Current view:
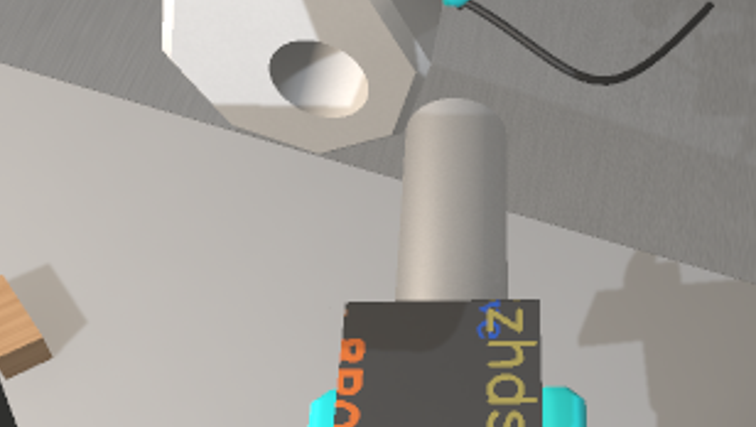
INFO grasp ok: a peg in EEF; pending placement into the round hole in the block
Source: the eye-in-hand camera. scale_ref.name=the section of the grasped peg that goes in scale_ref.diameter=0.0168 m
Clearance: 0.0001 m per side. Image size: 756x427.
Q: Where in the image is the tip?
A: x=456, y=136
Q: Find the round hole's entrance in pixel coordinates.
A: x=319, y=80
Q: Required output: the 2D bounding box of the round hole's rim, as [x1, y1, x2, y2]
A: [269, 40, 368, 117]
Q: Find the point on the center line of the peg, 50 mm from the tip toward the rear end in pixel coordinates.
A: x=448, y=402
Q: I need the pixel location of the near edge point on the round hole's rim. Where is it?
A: x=323, y=43
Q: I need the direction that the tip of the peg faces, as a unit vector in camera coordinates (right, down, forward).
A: [-0.01, -0.88, 0.47]
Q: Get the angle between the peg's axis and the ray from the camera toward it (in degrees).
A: 46°
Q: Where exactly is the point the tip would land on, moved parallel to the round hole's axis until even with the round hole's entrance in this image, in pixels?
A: x=462, y=98
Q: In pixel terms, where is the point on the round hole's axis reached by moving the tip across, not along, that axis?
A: x=308, y=118
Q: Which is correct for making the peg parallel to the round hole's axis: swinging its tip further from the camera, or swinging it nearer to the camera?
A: nearer
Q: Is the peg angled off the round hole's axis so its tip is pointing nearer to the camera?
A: no
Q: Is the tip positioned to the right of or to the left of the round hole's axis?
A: right
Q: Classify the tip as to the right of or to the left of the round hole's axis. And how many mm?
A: right, 24.3 mm
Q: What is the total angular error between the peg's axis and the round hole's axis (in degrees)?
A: 6°
